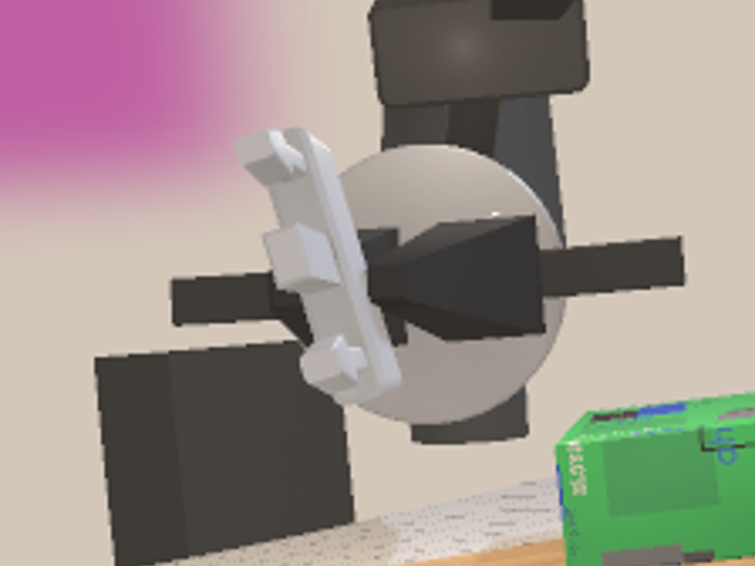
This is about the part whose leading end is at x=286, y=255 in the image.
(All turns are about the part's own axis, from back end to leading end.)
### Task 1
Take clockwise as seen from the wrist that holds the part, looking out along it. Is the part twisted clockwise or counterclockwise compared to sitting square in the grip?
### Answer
Clockwise
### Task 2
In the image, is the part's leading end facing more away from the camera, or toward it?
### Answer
Toward
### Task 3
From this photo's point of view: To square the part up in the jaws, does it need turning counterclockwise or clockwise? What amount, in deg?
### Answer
13.4° clockwise
